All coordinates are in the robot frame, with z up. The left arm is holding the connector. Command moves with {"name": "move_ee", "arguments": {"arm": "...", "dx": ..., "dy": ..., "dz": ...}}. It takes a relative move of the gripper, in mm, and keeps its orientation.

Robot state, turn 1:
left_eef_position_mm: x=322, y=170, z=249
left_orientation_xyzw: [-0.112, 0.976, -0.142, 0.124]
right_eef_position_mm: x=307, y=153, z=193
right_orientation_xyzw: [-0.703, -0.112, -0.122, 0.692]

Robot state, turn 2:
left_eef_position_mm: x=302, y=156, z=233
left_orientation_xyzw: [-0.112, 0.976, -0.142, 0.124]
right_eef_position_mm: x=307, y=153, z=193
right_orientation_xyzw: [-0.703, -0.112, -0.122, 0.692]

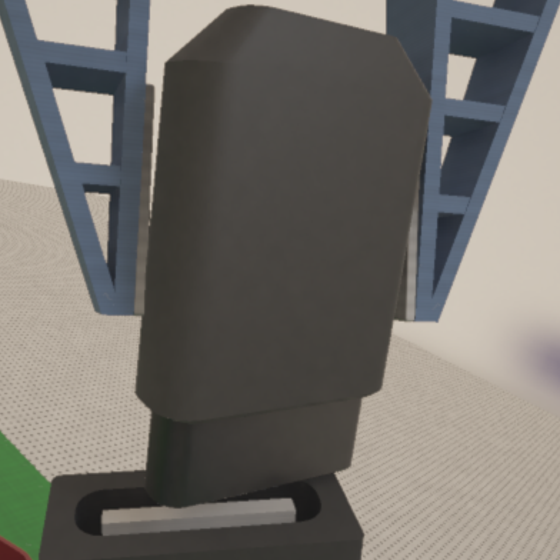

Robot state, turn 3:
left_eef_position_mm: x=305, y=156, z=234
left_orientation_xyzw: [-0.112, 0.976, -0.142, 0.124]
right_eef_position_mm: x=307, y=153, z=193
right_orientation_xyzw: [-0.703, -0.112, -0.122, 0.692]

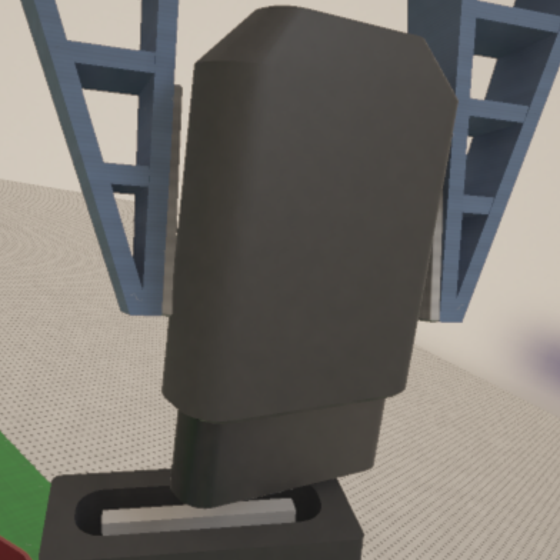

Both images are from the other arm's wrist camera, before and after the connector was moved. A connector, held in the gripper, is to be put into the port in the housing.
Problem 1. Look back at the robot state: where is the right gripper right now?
x=307, y=153, z=193
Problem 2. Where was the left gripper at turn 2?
x=302, y=156, z=233
